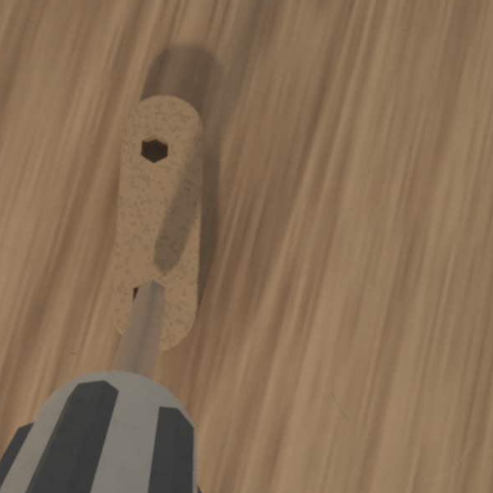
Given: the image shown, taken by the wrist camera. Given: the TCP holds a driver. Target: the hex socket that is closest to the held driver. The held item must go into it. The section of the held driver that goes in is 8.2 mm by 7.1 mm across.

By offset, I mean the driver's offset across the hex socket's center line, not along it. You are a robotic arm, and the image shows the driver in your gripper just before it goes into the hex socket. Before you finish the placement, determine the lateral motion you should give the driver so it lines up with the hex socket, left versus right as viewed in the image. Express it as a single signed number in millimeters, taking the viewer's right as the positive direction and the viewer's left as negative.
-2.0 mm
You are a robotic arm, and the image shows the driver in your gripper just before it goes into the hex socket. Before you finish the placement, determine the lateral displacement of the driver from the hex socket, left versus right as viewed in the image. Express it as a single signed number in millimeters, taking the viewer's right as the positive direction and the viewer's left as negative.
+2.0 mm
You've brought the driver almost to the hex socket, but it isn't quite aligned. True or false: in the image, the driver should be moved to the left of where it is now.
True
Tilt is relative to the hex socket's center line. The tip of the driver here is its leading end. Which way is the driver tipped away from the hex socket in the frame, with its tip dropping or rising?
rising
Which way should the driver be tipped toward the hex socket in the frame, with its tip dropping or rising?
dropping
